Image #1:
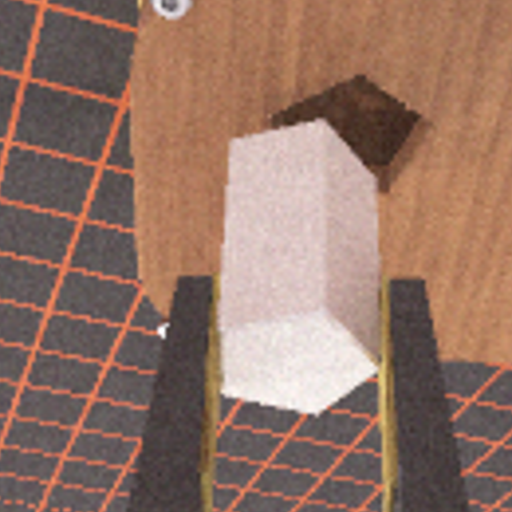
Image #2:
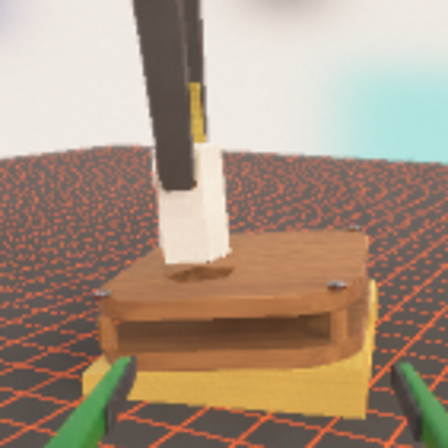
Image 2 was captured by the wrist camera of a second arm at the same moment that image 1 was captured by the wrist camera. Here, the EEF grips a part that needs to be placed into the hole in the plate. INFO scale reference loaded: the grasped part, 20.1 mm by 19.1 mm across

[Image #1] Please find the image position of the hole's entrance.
(350, 141)
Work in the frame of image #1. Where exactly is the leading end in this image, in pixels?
(295, 173)
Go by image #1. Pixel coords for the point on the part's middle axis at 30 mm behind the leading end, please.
(293, 353)
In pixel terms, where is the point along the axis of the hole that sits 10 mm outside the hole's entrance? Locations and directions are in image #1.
(352, 193)
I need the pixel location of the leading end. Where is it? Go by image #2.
(193, 257)
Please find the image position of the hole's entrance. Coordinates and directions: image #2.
(200, 273)
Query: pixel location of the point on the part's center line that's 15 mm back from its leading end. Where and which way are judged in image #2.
(188, 206)
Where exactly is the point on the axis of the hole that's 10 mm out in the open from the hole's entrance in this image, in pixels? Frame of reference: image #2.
(197, 240)
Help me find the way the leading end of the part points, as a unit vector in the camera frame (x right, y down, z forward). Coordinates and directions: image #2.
[0.08, 0.97, 0.21]
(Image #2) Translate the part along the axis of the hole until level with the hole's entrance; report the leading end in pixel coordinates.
(196, 279)
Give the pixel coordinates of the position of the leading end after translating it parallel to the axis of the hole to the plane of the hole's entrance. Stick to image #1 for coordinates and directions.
(296, 140)
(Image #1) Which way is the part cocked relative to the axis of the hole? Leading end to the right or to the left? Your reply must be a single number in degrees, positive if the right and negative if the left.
0
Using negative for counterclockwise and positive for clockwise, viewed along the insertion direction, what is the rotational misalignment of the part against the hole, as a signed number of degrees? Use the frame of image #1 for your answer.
+15°
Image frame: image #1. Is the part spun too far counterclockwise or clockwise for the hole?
Clockwise
